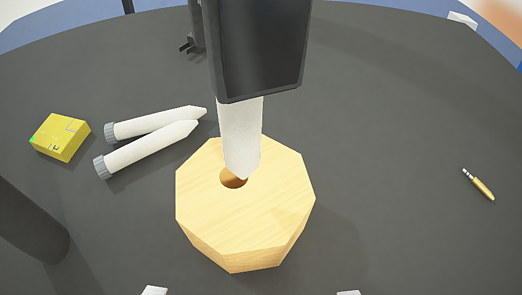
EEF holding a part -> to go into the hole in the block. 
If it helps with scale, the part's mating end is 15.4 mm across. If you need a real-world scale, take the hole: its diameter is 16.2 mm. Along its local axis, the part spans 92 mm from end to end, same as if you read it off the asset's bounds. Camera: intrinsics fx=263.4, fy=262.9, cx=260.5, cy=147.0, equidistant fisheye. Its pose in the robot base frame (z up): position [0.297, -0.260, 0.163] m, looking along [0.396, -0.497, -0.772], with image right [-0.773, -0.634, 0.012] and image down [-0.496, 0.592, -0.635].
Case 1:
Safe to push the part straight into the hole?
No. Tilt the part's tail end 2° further from the camera, pivoting on its tip. Move the part 4.6 mm to the left and 11.0 mm further from the camera. Then guide it straight in.

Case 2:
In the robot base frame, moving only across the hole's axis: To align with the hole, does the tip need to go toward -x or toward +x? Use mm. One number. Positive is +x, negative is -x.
11.3

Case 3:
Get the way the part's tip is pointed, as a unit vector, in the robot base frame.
[0.04, -0.02, -1.00]

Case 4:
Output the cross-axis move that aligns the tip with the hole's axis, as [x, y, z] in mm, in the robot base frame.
[11.3, -4.1, 0.0]

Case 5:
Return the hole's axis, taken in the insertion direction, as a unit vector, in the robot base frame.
[0.00, 0.00, -1.00]
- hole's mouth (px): (233, 176)
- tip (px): (243, 176)
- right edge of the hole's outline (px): (248, 174)
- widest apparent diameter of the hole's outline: 29 px
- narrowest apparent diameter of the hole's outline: 24 px
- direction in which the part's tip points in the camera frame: [-0.03, 0.60, 0.80]
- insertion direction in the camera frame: [-0.01, 0.64, 0.77]
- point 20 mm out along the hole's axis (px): (231, 153)
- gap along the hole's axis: 15.8 mm
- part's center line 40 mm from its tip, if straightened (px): (238, 114)
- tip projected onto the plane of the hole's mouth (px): (244, 192)
